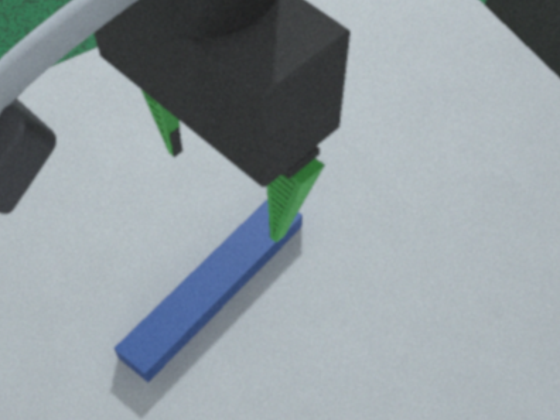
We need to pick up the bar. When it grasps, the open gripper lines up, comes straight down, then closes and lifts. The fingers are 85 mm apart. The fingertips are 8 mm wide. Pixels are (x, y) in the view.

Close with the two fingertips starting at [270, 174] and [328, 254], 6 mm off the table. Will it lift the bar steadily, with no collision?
No.
